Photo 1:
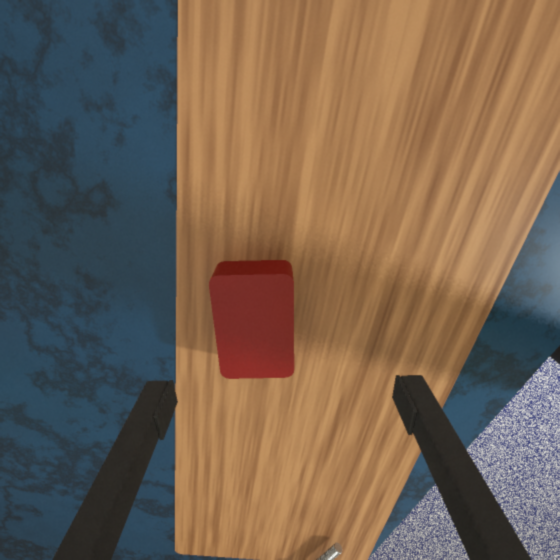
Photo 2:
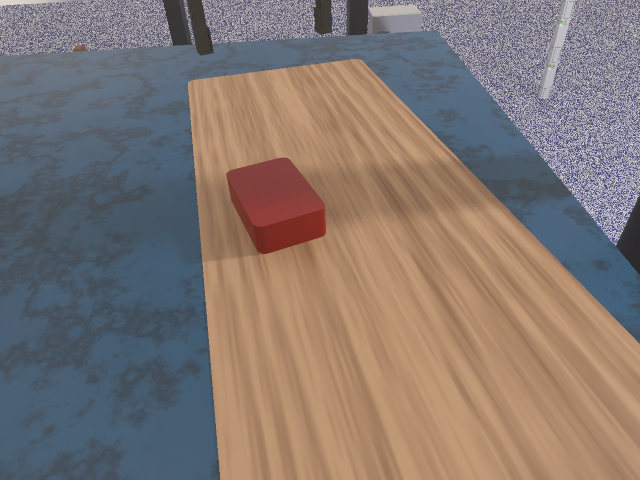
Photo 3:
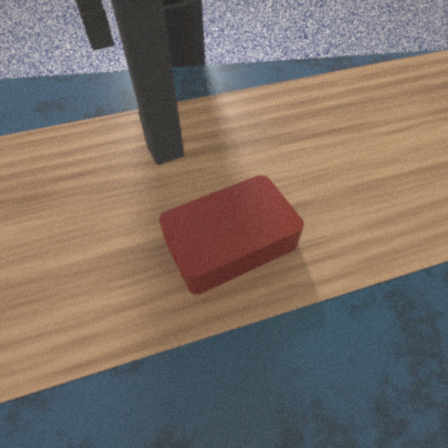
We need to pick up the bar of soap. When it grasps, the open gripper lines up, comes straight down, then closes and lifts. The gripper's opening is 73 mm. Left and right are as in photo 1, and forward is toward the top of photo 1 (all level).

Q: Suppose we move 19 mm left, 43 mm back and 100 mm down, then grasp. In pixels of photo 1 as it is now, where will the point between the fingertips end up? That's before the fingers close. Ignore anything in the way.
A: [253, 328]

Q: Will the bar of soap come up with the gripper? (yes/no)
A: yes

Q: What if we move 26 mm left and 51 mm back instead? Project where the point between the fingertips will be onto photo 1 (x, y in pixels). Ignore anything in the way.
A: [218, 484]

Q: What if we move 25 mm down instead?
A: [283, 343]

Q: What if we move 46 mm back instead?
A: [283, 476]

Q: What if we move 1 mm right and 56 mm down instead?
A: [285, 305]
